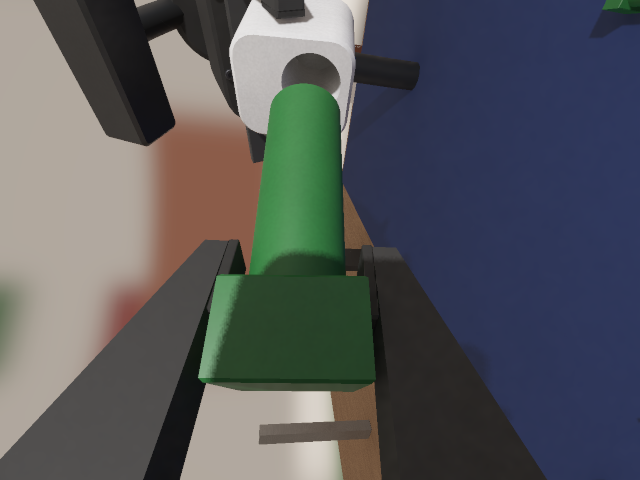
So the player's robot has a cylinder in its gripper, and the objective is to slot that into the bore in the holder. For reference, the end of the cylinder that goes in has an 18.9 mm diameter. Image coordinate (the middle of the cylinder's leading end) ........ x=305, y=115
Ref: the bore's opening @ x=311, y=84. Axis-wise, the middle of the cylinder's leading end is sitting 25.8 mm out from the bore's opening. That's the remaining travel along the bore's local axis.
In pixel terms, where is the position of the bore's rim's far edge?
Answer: x=307, y=111

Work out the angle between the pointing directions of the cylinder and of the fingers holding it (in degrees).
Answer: 15°

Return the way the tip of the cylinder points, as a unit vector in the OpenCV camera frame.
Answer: [0.01, -0.88, 0.48]

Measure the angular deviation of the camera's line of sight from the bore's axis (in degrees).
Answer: 28°

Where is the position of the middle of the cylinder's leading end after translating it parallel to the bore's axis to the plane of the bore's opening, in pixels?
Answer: x=311, y=69

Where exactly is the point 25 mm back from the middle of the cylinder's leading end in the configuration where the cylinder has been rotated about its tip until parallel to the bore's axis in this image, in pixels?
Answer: x=296, y=181

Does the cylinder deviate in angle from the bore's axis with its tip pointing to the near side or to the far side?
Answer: Near side

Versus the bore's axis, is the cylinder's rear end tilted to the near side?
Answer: No

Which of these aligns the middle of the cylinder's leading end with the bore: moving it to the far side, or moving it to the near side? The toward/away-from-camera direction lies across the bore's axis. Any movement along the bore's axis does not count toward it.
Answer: Far side

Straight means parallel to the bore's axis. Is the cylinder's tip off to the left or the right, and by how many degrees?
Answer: The left, 3°

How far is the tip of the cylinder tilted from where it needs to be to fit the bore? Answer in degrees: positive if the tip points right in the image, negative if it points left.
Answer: -3°
